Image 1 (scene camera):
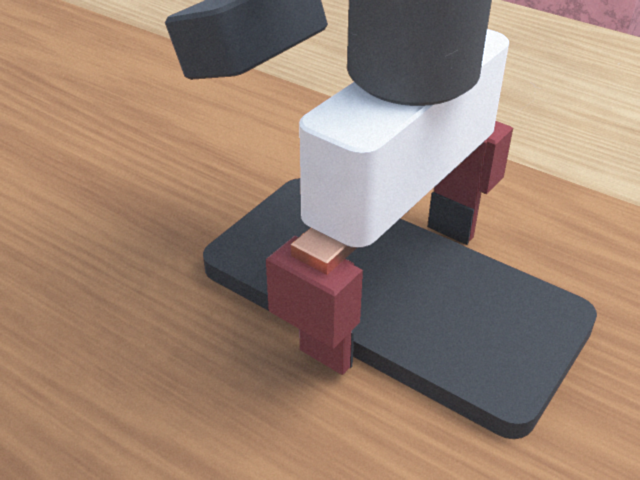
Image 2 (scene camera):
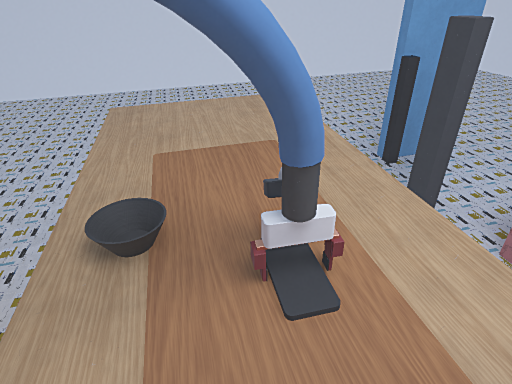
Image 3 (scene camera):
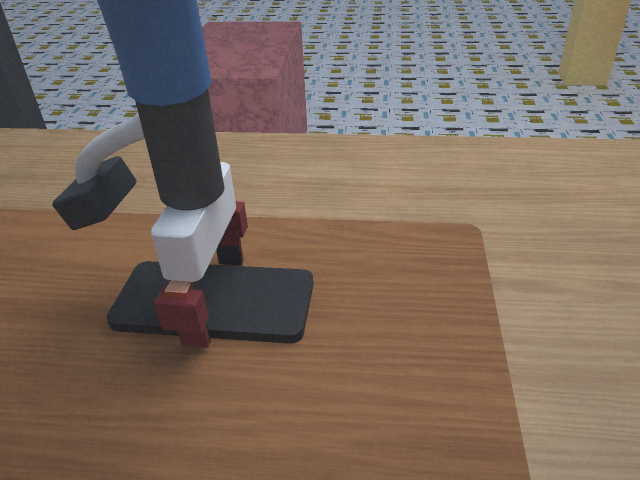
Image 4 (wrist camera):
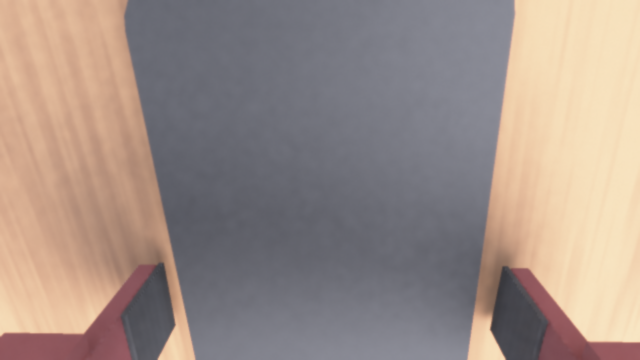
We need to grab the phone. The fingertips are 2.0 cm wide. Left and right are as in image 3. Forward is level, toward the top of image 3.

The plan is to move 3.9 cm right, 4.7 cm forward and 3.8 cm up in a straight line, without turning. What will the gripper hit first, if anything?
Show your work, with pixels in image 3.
Path of the gripper's tip: [215, 299] to [265, 222]
Height above the table: 0.3 cm to 4.1 cm
After 0.9 cm, a finger hits the phone at [190, 327].
Answer: The phone
